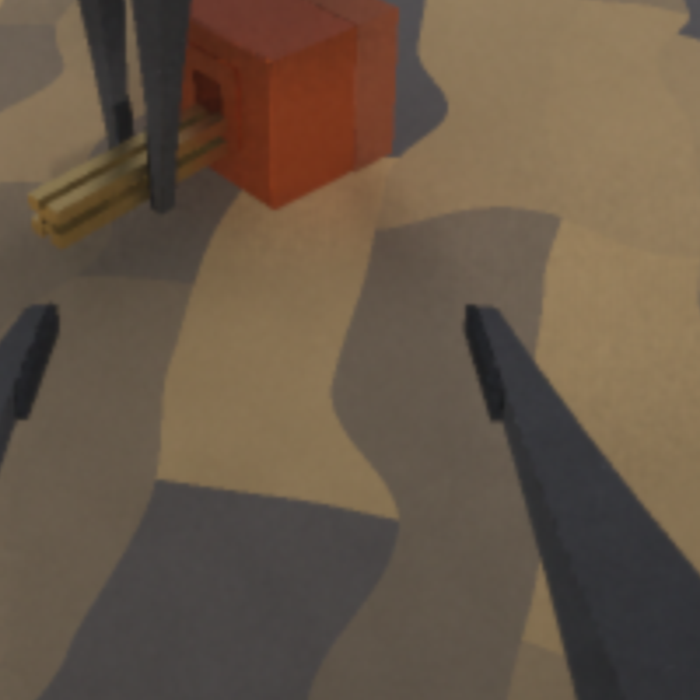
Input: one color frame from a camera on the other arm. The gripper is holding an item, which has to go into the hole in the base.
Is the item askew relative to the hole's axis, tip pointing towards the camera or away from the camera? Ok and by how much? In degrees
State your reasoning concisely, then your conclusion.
Tip at (211, 128)
50 mm back along its center line: (48, 219)
If it were straight, that would be at (31, 207)
The difference has a component of 9.1 px towards the camera
At about 1.71 px/mm, that's 9.1 / 1.71 = 5.3 mm
Its tail end leans asin(5.3 / 50) = 6° that way, so its tip points away from the camera
Answer: 6° away

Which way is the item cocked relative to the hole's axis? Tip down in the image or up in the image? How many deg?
4° up

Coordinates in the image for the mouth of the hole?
(207, 95)

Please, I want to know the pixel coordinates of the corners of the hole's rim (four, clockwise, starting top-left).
(192, 67), (220, 83), (222, 123), (194, 106)

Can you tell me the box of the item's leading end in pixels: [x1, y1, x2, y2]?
[196, 103, 227, 153]

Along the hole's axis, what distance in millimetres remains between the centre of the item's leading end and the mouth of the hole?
2.2 mm

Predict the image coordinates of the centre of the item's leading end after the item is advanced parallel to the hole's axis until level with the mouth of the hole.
(219, 125)
